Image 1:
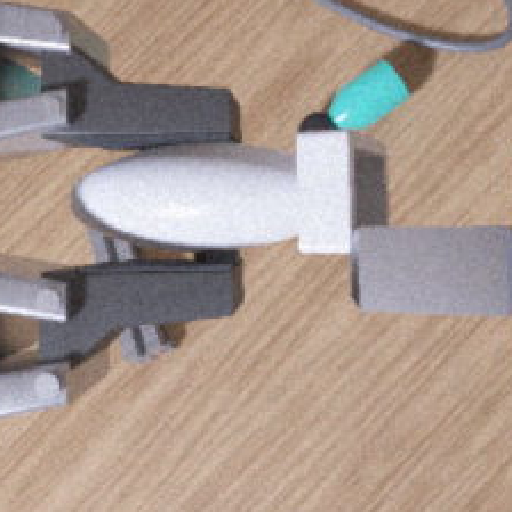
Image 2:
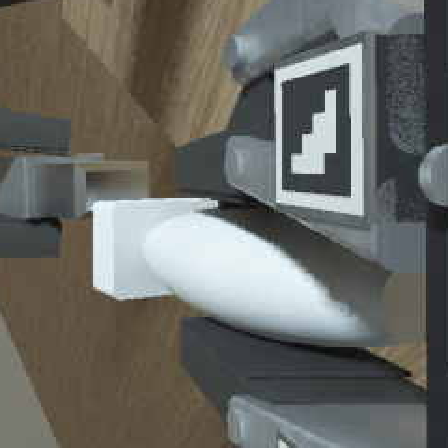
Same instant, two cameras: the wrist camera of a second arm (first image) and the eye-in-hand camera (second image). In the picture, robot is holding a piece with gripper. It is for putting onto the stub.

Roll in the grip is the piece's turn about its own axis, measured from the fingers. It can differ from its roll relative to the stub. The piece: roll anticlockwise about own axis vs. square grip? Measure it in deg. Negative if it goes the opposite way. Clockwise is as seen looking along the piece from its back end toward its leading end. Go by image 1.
0
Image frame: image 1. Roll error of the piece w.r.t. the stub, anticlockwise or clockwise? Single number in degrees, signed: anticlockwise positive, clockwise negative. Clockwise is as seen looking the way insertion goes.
-1
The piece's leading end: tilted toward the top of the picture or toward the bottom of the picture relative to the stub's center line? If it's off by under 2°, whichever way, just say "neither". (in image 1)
neither
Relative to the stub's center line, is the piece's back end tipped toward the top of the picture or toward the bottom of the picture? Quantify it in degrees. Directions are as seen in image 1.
0°
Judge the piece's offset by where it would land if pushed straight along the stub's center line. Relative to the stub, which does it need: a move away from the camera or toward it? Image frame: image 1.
toward
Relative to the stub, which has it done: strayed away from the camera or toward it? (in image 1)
away
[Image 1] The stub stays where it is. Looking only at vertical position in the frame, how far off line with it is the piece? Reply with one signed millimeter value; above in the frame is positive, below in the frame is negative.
+13 mm
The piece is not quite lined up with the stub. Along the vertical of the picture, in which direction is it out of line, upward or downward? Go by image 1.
Upward
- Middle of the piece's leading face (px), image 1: x=371, y=192
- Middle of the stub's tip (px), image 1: x=364, y=265
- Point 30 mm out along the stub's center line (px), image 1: x=208, y=263
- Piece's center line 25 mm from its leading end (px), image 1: x=247, y=195
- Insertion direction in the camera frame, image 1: [0.92, -0.05, -0.39]
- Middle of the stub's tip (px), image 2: x=117, y=189
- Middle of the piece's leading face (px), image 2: x=145, y=242
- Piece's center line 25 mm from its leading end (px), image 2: x=219, y=259
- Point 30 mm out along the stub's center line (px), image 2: x=205, y=196
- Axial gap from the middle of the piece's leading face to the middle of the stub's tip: 0 mm
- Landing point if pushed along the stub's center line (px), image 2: x=144, y=242
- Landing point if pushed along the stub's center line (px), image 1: x=372, y=192
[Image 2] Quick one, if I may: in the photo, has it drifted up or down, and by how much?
Down, 11 mm
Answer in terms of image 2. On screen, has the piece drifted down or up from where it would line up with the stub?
Down
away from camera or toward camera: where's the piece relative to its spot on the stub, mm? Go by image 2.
away from camera, 9 mm
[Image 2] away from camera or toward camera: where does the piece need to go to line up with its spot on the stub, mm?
toward camera, 9 mm
